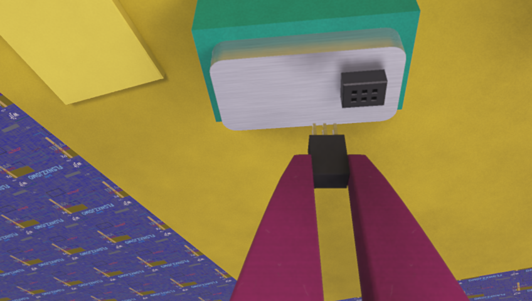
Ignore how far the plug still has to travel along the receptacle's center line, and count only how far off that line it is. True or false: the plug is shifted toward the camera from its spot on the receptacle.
False

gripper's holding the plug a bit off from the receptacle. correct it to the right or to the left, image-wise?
to the right

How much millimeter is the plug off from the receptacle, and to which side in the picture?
15.2 mm to the left
